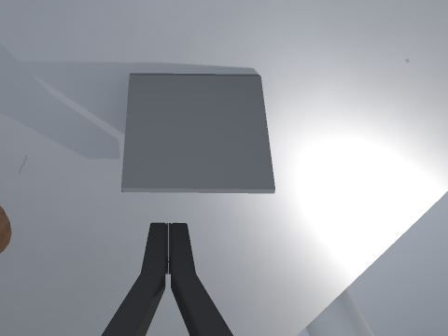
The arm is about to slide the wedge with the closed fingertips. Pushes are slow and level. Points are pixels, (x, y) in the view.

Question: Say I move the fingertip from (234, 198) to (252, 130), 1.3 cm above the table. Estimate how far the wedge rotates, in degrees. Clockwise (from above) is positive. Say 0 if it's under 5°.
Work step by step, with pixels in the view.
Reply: In the view, it goes mostly up.
The center of mass is at (194, 132).
The push's line passes right of the center of mass.
Pushing up, right of the center of mass, turns it counterclockwise.
Answer: -29
